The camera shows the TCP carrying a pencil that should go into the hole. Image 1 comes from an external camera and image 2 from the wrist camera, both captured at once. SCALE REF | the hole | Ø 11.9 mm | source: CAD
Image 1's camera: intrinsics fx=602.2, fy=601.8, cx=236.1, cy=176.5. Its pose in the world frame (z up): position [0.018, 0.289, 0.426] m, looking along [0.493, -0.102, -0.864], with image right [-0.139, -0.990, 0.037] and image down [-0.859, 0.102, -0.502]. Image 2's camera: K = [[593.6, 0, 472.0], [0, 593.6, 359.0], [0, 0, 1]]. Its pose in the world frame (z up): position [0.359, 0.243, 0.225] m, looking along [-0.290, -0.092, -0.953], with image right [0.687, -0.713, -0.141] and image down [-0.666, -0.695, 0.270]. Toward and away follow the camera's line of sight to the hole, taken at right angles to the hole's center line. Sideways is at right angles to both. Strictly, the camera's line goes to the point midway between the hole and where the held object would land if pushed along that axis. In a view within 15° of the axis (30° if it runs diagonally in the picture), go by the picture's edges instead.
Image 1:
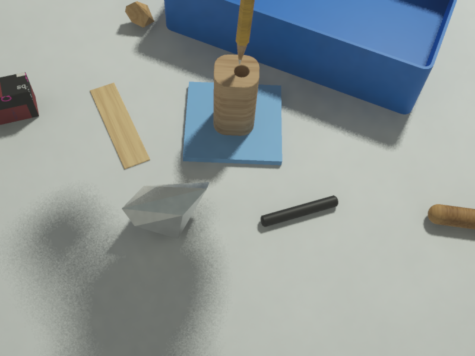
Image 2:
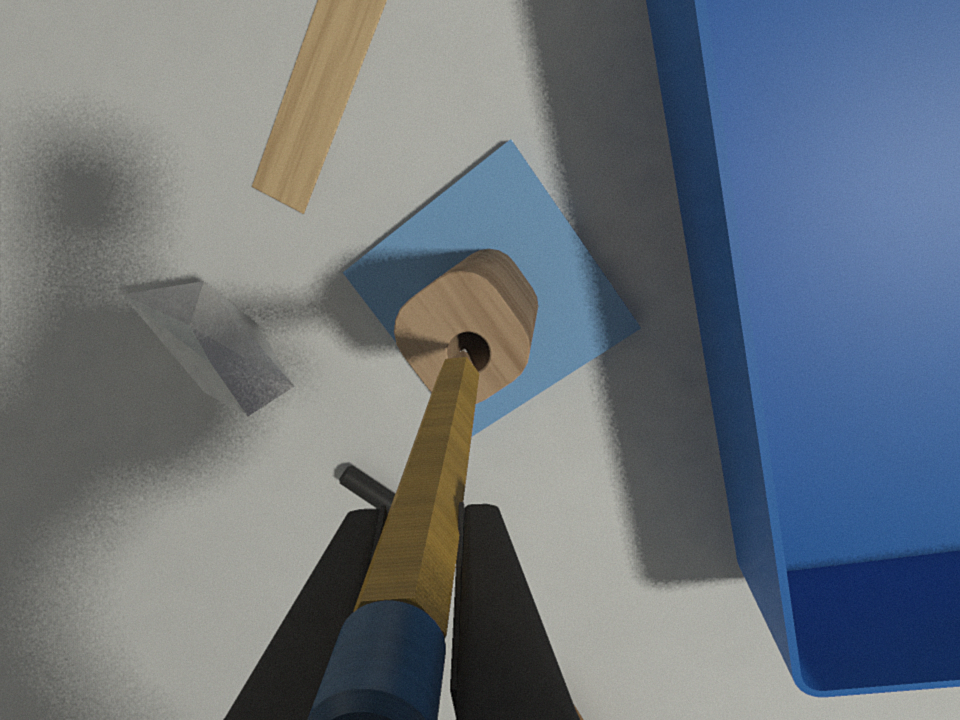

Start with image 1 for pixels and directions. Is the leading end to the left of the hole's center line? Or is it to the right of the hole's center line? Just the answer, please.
Left
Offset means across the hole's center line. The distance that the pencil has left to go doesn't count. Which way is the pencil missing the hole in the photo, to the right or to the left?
It's missing it to the left.
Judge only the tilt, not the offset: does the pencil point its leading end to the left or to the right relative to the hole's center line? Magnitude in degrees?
3° left
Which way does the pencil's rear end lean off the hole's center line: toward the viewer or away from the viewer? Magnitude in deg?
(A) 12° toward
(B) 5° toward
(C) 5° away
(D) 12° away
C
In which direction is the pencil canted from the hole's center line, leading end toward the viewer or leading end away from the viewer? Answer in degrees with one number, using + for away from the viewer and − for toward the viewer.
-5
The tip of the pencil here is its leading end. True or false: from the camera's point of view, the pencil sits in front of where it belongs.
False
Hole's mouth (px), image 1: (241, 71)
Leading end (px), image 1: (239, 63)
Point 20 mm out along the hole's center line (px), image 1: (242, 53)
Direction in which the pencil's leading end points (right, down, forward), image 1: [-0.09, 0.57, 0.82]
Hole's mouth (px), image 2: (468, 353)
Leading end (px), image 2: (464, 351)
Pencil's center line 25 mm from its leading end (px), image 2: (457, 379)
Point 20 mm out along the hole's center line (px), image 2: (455, 374)
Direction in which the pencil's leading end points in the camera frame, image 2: [0.05, -0.26, 0.96]
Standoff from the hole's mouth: 7 mm
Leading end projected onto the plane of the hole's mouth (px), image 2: (467, 344)
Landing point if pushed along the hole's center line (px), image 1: (239, 69)
